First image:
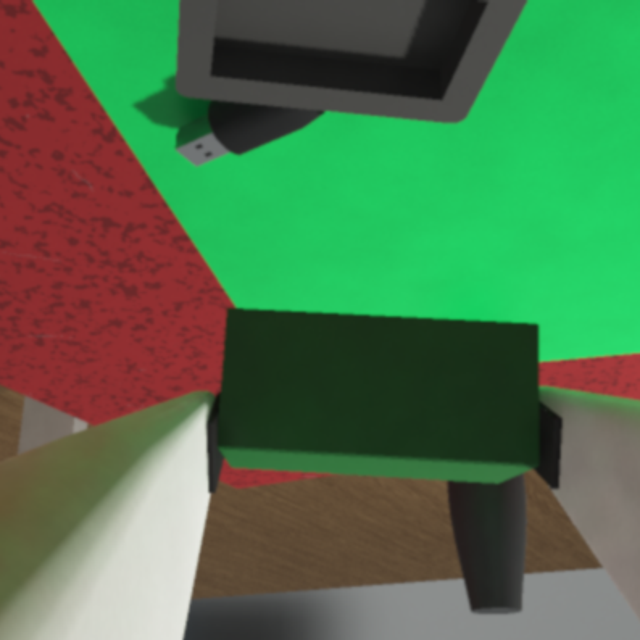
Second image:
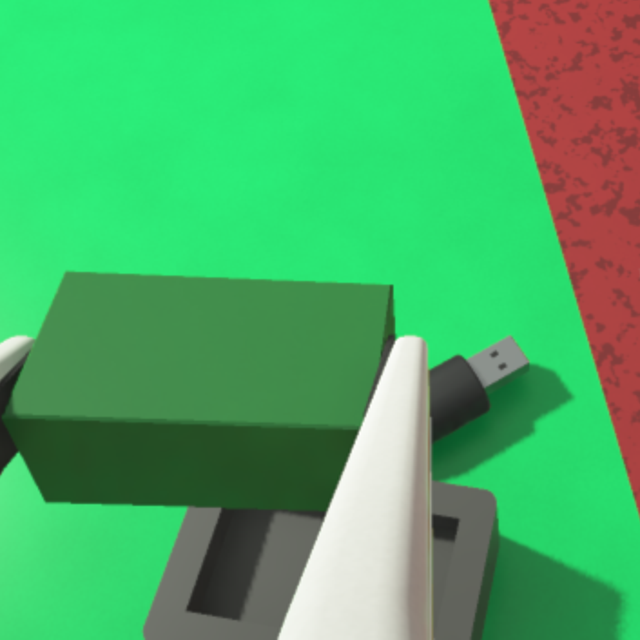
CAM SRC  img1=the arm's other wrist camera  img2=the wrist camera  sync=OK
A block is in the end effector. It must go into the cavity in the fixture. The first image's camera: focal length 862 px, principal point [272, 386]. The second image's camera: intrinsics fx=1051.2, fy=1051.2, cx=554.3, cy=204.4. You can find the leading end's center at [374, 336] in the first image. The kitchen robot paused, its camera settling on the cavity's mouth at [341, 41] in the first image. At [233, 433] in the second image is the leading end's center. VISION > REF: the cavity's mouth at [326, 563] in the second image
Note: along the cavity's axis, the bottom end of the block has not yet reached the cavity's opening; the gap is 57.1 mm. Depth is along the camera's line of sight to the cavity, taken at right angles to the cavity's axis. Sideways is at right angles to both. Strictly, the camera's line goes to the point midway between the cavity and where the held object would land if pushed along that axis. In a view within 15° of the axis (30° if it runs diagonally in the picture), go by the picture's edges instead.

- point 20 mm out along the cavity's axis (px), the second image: [307, 527]
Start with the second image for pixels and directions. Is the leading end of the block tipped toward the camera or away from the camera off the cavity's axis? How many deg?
toward, 7°
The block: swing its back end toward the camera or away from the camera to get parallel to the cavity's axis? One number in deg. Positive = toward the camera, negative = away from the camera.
7
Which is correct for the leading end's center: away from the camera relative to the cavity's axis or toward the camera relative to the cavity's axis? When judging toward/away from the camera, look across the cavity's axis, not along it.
away
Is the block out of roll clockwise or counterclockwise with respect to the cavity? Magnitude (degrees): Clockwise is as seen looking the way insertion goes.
counterclockwise, 9°
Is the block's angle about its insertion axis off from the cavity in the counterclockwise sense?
Yes.
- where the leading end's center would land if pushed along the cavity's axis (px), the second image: [305, 559]
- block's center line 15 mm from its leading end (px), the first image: [370, 433]
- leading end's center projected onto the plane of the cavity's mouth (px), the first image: [364, 43]
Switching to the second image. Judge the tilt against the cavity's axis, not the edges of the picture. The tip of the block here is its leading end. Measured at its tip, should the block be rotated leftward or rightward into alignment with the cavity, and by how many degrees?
Rightward, 8°
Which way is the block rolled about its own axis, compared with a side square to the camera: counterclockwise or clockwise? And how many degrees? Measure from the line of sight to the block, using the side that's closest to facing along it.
clockwise, 23°
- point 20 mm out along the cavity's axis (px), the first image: [343, 134]
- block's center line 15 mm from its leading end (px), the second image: [216, 368]
